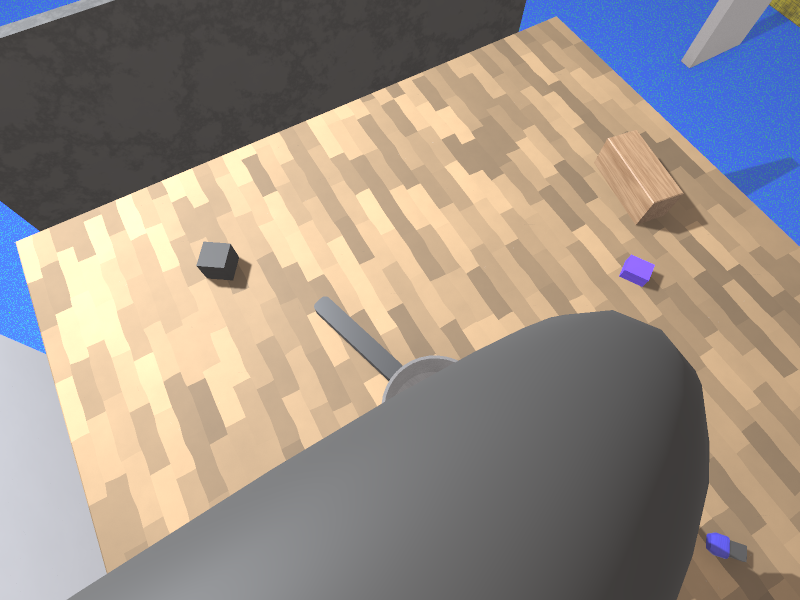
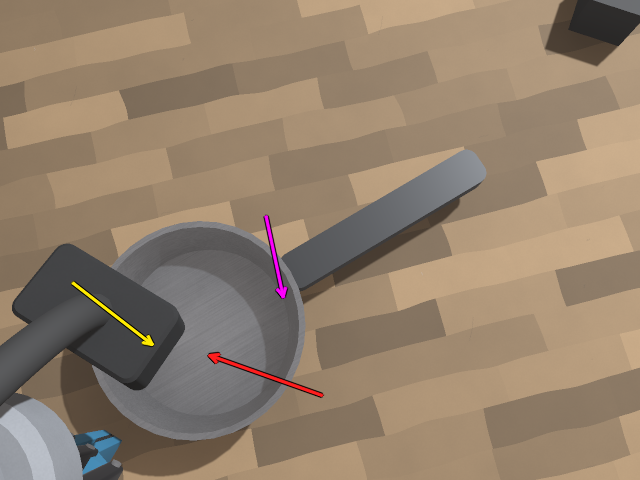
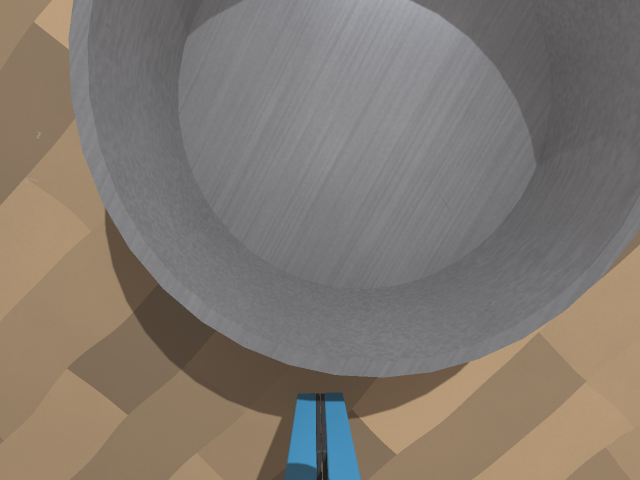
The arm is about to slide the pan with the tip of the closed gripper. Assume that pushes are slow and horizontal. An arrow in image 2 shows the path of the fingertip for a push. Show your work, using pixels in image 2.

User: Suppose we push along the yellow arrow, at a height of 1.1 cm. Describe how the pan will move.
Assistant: Center of mass: (223, 317)
Path: (73, 283) to (152, 344)
Looking along the push, its line passes 3.7 cm right of the center of mass.
Pushing on the right turns it counterclockwise.
Answer: It slides, and turns counterclockwise by about 20° (seen from above).
